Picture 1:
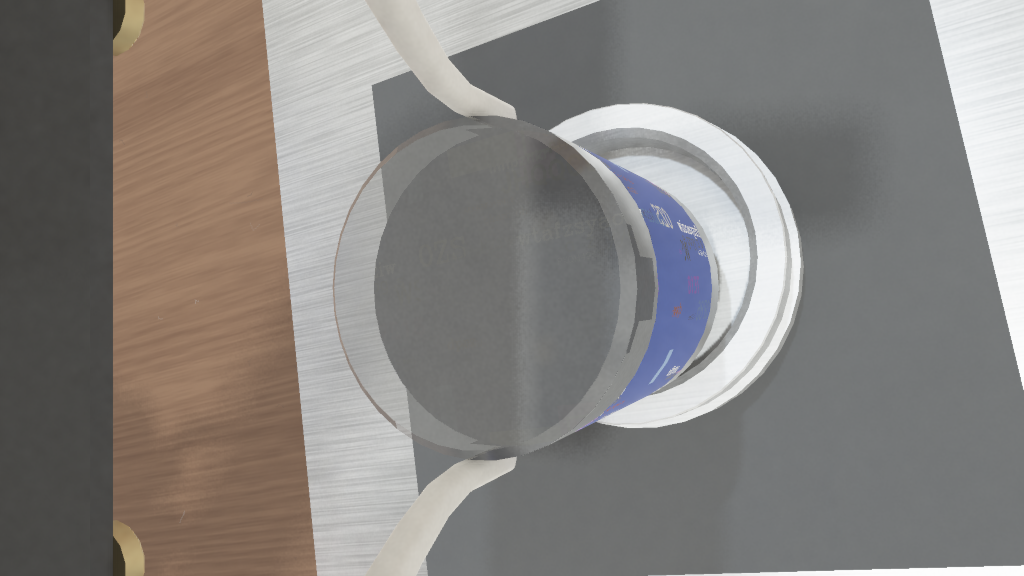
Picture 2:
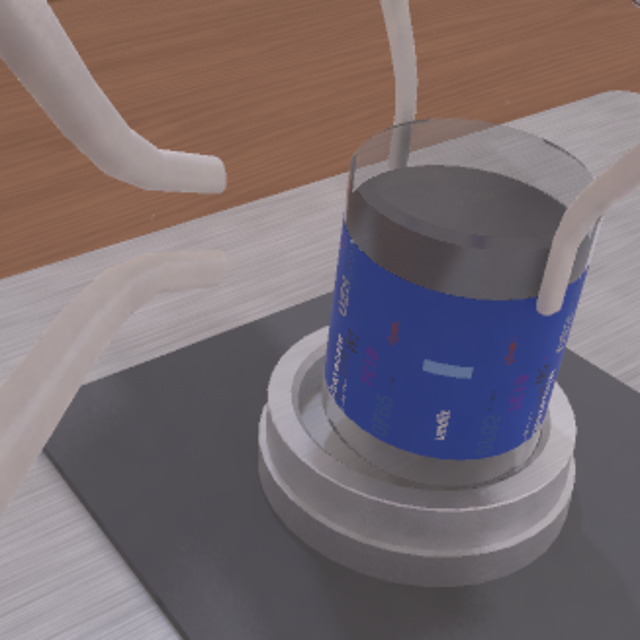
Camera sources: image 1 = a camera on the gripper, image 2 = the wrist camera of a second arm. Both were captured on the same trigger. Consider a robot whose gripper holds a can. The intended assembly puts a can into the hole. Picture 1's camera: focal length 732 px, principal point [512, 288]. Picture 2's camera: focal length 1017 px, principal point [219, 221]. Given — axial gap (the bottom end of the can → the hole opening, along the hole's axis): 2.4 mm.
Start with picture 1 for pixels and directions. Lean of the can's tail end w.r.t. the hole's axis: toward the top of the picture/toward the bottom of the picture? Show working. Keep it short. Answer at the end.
Leading end at [604, 288]
50 mm back along its center line: [523, 288]
If it were straight, that would be at [523, 268]
The difference has a component of 19.0 px toward the bottom of the picture
At about 5.1 px/mm, that's 19.0 / 5.1 = 3.7 mm
Its tail end leans asin(3.7 / 50) = 4° that way, so its leading end points toward the top of the picture
Answer: down
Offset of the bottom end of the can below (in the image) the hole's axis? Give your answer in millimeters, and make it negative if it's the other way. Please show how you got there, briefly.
Leading end at [604, 288], hole at [615, 261]
Gap along the axis ≈ 2.4 mm
Pushed straight in, it lands at [607, 288]
Its miss has a component of 28.1 px toward the bottom of the picture
Scale that way ≈ 3.85 px/mm
Offset = 28.1 / 3.85 = 7.3 mm
Answer: 7.3
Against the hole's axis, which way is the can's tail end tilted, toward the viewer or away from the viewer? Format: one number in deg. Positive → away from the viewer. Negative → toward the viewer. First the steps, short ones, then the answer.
If it were straight, the can would be seen about 19° from end-on
It's seen about 18° from end-on
Its tail end leans 19 - 18 = 1° toward the viewer, so its leading end points away from the viewer
Answer: -1
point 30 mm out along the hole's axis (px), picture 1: [574, 246]
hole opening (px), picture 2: [418, 399]
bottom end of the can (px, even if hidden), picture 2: [428, 409]
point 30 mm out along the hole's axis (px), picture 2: [430, 309]
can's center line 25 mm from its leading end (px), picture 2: [442, 337]
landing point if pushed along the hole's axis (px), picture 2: [427, 416]
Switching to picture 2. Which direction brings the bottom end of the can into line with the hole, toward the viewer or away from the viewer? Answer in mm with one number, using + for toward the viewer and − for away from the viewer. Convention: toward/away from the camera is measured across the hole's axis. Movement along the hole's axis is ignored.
-6.7
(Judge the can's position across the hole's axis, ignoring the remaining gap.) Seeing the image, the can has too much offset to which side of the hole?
The right
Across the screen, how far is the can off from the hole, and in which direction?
2.8 mm to the right
